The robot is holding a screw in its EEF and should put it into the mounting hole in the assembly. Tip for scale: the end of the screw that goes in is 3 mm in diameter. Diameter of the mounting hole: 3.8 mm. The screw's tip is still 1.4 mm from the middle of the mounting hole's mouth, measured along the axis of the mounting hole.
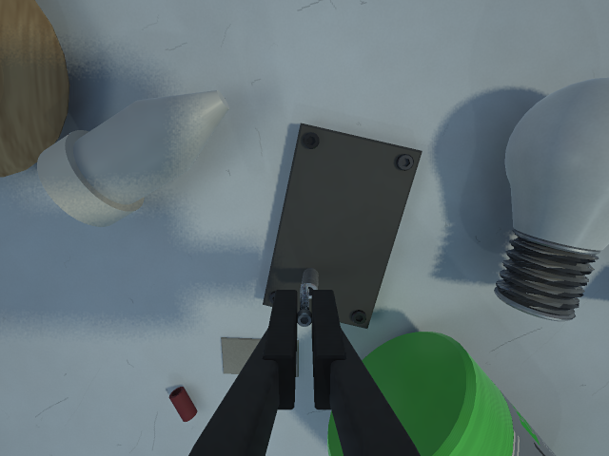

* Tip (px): [304, 287]
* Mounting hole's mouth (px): [309, 291]
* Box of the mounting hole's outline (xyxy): [303, 286, 314, 296]
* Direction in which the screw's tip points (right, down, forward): [0.00, -0.25, 0.97]
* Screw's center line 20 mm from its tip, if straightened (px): [300, 314]
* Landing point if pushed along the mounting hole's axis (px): [304, 285]
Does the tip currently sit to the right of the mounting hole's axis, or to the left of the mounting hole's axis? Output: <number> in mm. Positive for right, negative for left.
-2
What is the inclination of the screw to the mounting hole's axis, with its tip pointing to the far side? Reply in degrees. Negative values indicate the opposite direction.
0
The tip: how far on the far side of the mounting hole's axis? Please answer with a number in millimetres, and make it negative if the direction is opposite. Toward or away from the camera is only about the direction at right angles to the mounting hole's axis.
-2
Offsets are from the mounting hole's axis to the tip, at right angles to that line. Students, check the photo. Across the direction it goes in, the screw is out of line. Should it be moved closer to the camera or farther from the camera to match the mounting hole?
Farther
